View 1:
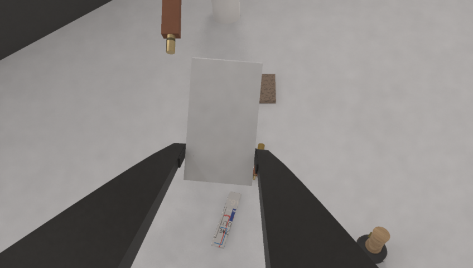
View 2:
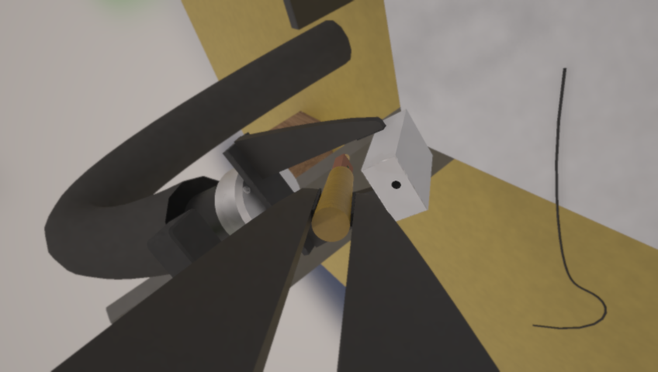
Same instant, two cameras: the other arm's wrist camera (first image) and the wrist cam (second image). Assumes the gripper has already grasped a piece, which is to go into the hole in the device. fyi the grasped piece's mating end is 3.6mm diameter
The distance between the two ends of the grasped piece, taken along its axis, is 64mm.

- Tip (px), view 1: (170,52)
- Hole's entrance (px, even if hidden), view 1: (223,63)
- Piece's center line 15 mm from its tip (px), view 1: (171,18)
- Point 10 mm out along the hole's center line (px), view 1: (225,40)
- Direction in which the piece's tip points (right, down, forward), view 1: [0.01, 0.99, -0.14]
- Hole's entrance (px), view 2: (396,184)
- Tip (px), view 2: (345,158)
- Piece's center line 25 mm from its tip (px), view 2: (341,177)
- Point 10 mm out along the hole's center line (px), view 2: (393,197)
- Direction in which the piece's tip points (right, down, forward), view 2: [0.11, -0.36, 0.93]
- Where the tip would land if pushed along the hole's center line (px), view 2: (345,157)
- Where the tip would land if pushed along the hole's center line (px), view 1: (170,54)

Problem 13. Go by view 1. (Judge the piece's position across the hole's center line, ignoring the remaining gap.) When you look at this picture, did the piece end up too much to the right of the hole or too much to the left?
left

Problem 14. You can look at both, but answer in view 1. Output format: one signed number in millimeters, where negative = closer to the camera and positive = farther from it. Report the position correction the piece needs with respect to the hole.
9.0

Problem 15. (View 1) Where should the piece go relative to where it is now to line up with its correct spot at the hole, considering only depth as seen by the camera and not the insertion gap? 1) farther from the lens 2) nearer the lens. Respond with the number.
1

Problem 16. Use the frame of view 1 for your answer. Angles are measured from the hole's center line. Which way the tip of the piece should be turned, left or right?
It should be turned to the left.

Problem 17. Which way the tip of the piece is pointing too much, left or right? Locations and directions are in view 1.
It points too much to the right.

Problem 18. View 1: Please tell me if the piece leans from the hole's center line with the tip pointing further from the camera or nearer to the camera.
Nearer

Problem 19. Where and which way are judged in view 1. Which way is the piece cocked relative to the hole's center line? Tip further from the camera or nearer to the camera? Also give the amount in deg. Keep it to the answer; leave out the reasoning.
14.0° nearer

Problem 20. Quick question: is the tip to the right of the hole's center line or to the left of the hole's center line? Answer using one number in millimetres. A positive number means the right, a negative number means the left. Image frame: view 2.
-23.7

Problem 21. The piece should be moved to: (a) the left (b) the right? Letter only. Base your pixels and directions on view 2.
b

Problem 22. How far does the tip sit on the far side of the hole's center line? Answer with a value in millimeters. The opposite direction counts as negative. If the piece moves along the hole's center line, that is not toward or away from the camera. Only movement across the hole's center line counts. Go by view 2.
-5.3

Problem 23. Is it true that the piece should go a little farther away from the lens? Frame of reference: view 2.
Yes
